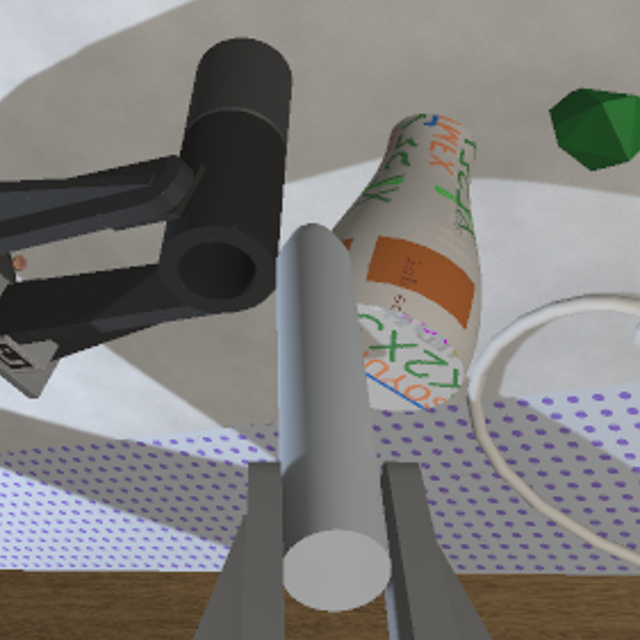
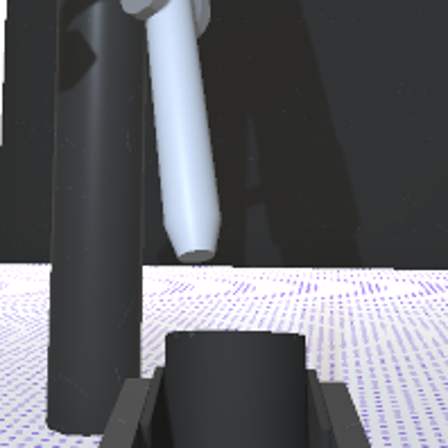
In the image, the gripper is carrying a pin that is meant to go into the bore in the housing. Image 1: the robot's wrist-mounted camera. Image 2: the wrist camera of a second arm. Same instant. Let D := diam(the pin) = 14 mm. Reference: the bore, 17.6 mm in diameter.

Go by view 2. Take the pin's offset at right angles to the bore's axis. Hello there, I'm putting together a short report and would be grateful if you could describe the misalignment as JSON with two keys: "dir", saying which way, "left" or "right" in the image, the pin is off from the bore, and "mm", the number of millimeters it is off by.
{"dir": "left", "mm": 8}

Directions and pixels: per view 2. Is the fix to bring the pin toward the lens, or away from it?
Toward the lens, 33 mm.

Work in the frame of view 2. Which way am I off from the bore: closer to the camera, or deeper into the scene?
Deeper into the scene.

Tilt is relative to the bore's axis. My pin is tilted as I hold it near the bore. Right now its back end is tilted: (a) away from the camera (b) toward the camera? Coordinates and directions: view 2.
a

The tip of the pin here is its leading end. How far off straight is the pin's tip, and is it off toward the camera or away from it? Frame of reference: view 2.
10.6°, toward the camera

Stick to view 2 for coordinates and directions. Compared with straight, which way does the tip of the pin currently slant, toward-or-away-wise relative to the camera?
Toward the camera

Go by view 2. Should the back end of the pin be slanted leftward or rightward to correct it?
It should be slanted rightward.

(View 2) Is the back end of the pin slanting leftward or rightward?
It slants leftward.
